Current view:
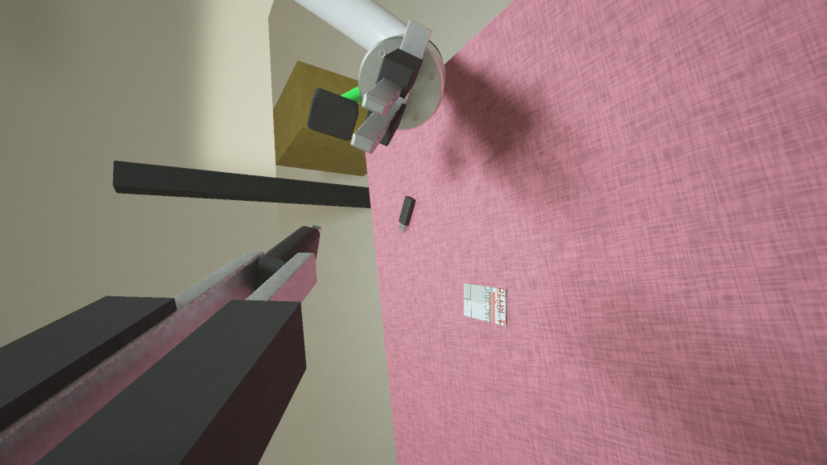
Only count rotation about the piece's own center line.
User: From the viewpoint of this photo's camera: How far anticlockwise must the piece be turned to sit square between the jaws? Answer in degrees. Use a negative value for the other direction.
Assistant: 12
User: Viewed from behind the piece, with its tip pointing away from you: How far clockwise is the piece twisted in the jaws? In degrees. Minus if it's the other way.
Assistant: 12
